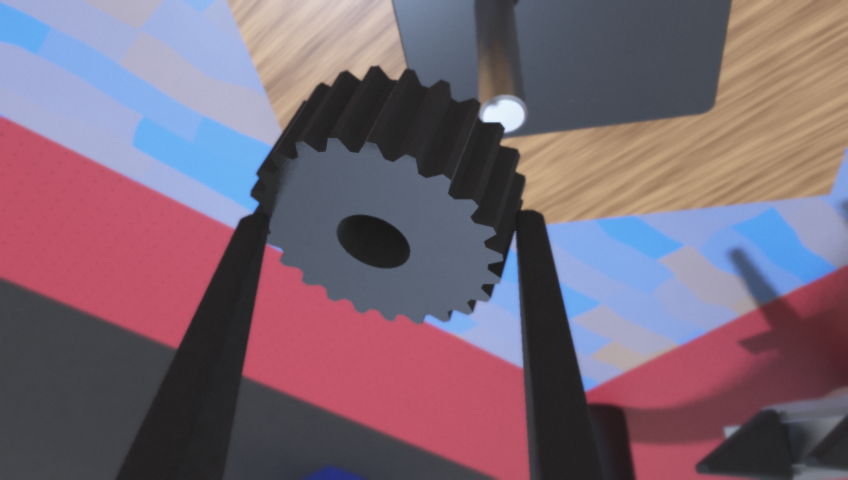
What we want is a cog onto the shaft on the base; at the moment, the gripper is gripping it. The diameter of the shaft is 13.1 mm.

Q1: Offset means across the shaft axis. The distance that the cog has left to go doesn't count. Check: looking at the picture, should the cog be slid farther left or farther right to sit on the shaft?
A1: Farther right
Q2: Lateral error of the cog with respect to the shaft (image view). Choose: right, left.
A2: Left
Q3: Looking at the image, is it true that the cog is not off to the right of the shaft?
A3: Yes
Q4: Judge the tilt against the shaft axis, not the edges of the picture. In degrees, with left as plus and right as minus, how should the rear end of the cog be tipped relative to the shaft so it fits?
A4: -16°
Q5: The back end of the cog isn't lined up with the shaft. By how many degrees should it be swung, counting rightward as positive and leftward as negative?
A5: +16°
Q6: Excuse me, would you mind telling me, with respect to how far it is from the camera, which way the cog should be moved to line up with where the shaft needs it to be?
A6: Farther from the camera
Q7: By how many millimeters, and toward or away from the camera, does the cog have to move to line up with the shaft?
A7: 14 mm away from the camera.
